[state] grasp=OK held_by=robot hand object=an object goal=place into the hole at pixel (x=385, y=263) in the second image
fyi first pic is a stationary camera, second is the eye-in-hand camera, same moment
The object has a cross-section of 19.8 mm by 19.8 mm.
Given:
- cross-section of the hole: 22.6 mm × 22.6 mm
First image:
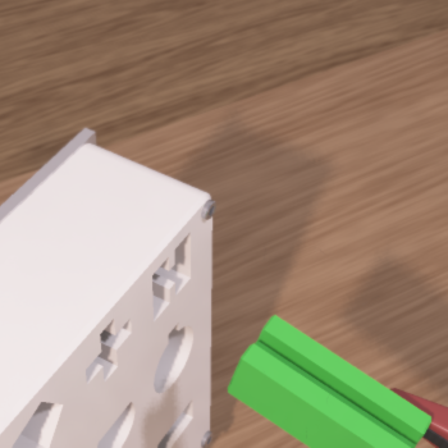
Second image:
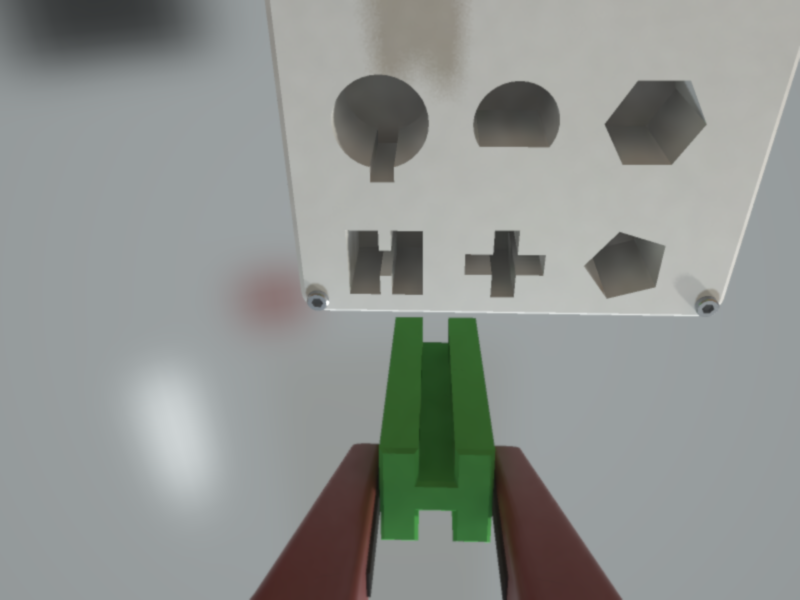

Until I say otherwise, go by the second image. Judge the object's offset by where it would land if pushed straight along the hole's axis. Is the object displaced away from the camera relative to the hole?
Yes

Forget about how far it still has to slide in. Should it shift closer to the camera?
Yes

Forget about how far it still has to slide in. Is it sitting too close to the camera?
No

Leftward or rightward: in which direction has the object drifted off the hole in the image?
Rightward

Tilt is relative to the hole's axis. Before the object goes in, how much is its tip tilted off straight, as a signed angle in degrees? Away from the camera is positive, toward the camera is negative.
+14°

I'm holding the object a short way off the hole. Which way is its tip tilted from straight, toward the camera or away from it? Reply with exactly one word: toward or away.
away

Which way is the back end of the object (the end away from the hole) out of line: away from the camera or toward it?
Toward it
